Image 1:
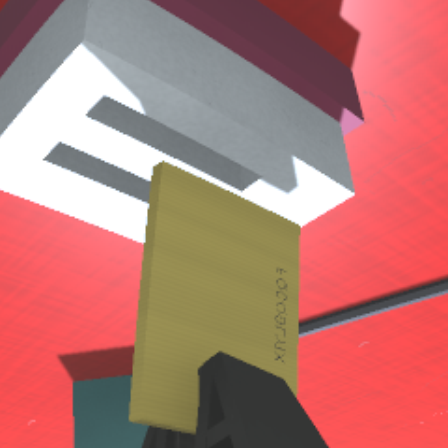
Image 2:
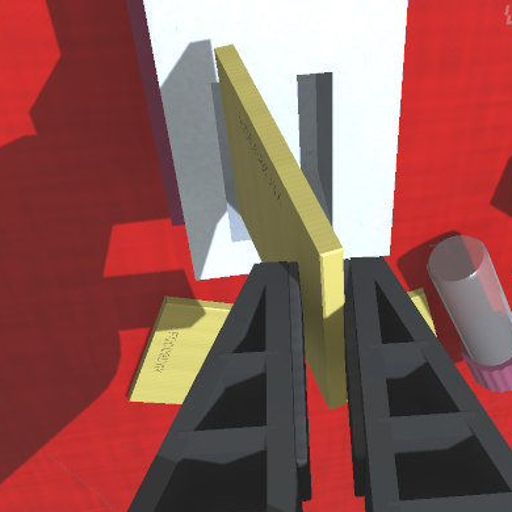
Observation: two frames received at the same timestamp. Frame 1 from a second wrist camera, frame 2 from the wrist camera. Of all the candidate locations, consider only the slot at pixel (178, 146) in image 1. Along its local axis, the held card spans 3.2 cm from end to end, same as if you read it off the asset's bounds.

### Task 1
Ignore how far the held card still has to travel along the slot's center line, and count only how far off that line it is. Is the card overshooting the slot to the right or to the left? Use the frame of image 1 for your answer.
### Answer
right
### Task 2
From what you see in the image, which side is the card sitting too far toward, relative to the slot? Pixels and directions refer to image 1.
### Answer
The right
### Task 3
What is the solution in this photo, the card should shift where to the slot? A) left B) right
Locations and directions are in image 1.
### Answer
A
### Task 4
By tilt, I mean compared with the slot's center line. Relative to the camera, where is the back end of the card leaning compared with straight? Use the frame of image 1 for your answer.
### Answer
Away from the camera
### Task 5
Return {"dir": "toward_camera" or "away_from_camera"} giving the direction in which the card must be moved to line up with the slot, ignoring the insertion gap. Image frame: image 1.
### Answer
{"dir": "toward_camera"}
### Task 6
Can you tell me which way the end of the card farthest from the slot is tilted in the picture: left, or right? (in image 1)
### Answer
Left
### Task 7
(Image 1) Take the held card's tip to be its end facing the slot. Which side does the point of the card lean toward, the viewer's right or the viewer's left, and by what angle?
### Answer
The viewer's right, 7°
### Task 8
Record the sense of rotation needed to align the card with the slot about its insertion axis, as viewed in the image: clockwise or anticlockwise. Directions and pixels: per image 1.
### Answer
clockwise
